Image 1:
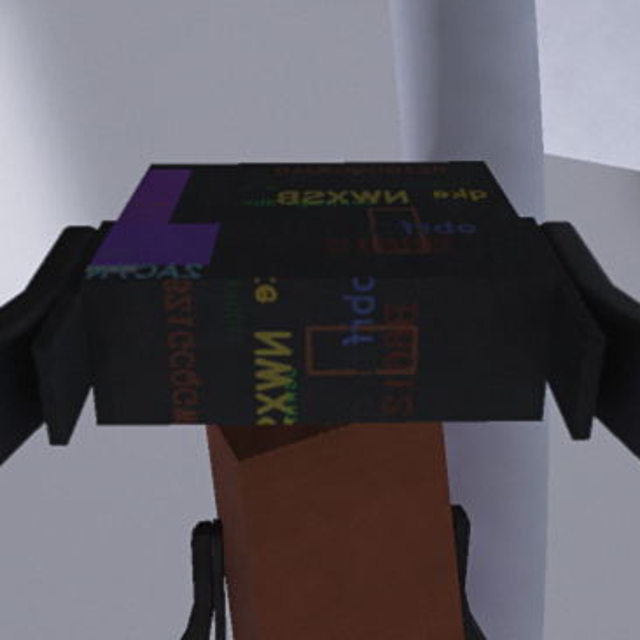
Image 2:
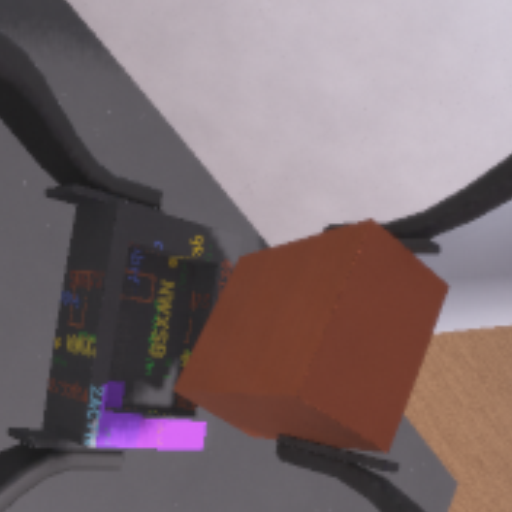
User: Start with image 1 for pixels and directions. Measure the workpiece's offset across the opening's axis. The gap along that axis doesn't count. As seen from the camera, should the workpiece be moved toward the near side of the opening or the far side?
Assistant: near
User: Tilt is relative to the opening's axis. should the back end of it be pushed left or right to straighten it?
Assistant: left
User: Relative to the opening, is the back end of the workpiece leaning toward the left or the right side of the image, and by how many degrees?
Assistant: Toward the right side, 5.9 degrees
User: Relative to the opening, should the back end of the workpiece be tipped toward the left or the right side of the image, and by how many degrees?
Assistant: Toward the left side, 5.9 degrees
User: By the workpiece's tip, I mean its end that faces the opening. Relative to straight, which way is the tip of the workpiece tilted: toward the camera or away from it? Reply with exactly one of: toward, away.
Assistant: away
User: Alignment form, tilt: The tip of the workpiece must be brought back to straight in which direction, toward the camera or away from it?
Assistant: The tip must be brought back 12.3° toward the camera.
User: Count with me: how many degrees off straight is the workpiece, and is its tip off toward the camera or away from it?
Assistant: 12.3 degrees, away from the camera.
